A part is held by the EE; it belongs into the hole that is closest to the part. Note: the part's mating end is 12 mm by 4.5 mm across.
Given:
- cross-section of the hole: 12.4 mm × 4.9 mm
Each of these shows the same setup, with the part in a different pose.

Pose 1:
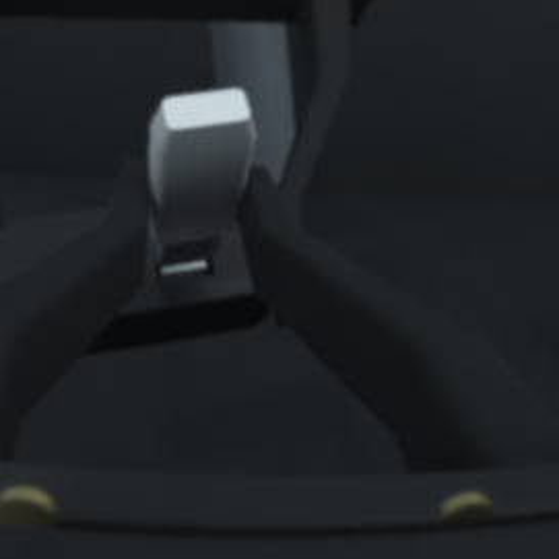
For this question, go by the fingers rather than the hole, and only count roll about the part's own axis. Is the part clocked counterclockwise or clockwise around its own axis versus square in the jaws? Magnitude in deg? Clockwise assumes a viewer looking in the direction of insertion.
Counterclockwise, 12.9°

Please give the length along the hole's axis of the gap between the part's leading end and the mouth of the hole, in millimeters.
9.3 mm

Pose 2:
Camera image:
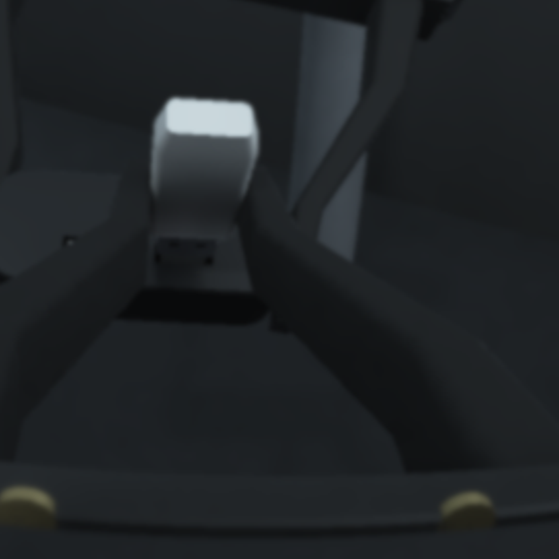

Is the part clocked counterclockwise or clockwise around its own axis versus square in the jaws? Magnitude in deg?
0.0°

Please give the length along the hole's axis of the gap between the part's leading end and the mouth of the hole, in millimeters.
4.0 mm

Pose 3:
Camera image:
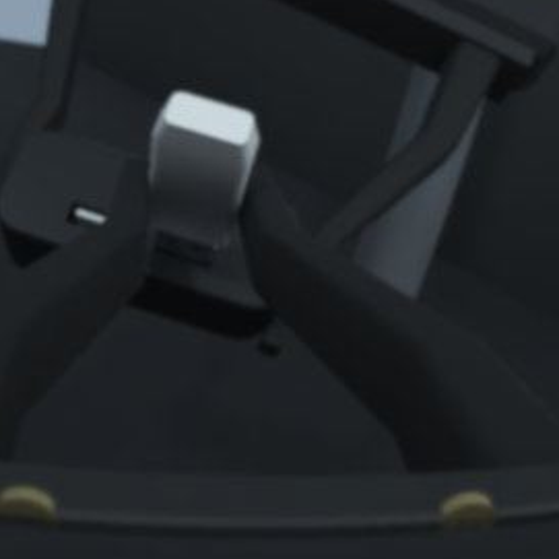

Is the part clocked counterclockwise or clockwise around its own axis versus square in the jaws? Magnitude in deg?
Clockwise, 15.8°

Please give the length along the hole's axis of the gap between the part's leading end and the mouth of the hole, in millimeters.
1.5 mm

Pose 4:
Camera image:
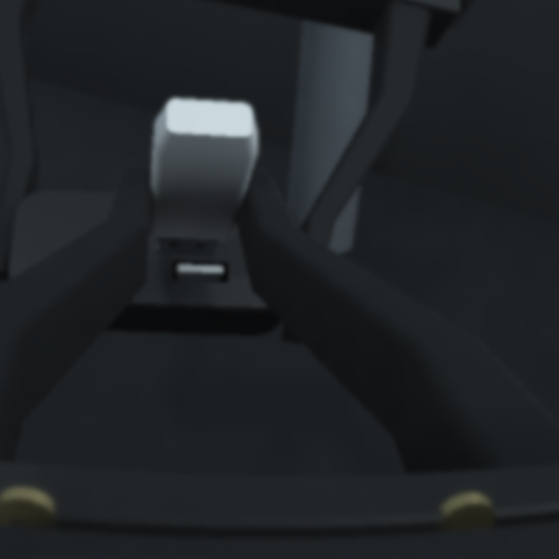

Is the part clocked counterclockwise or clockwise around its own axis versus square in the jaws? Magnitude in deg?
0.0°

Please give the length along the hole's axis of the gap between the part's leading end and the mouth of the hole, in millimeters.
10.1 mm

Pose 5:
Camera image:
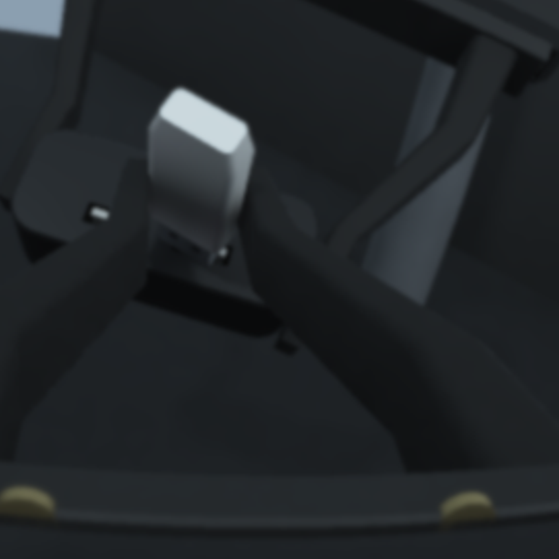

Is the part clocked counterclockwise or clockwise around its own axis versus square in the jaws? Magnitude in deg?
Clockwise, 31.0°

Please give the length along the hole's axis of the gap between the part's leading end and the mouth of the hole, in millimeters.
0.2 mm

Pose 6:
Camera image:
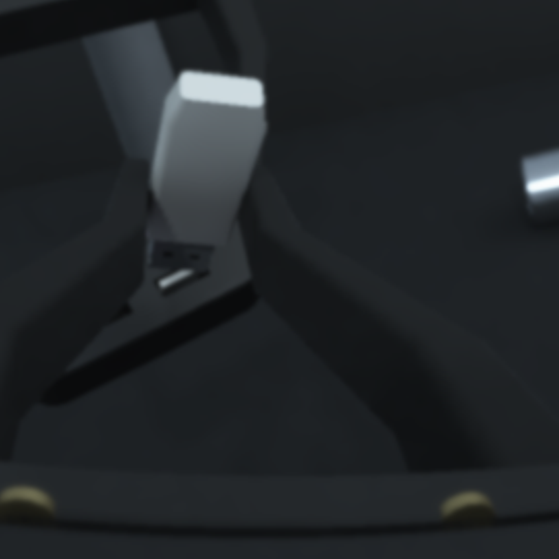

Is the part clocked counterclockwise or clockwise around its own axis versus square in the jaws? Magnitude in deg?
Counterclockwise, 0.2°

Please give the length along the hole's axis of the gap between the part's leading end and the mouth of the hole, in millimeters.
16.7 mm

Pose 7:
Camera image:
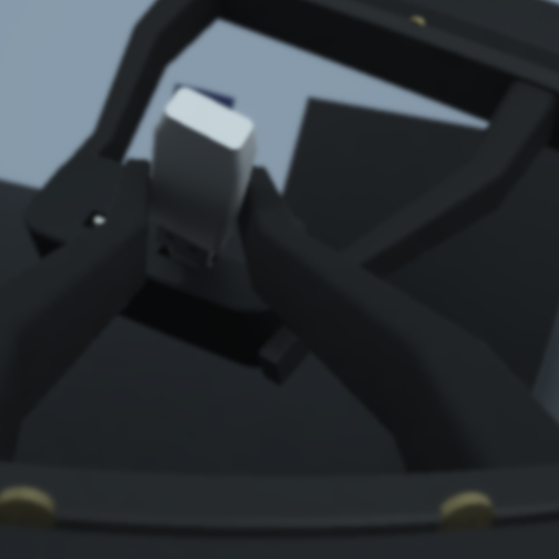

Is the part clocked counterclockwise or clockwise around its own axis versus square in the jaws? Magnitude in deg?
Clockwise, 27.8°

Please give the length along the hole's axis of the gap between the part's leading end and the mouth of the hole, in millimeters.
2.5 mm

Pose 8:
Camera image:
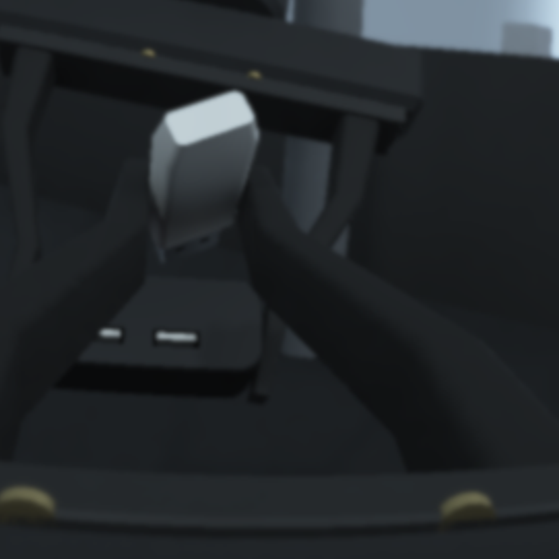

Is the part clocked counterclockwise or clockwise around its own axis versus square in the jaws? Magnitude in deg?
Counterclockwise, 25.2°

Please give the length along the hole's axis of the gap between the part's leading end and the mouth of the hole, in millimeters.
49.1 mm
